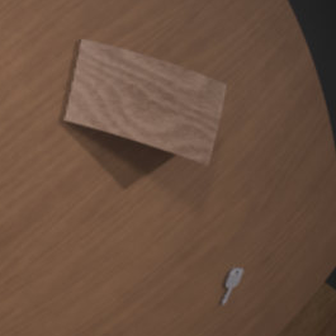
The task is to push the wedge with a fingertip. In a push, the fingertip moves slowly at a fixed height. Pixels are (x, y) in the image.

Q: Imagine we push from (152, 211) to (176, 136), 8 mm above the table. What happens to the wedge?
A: It slides, and turns counterclockwise by about 20° (seen from above).
